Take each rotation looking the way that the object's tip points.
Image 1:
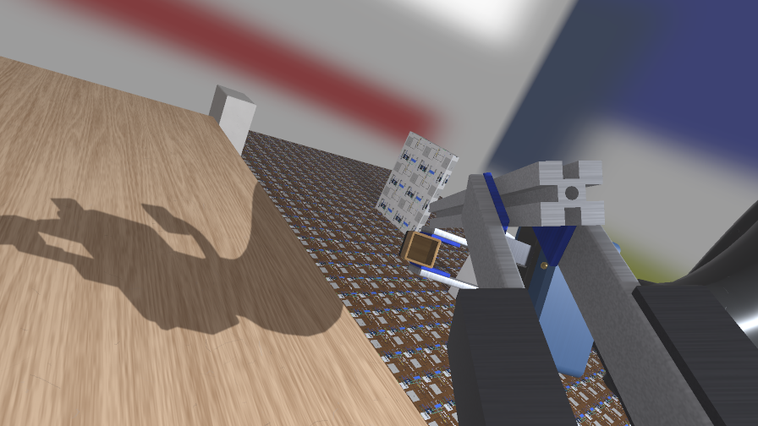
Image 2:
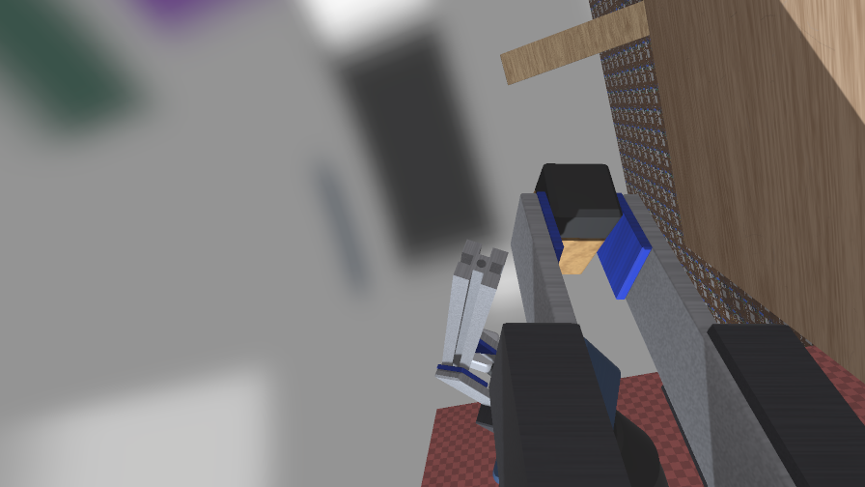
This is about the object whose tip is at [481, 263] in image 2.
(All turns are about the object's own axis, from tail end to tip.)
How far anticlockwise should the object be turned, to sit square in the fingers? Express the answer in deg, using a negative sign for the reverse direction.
0
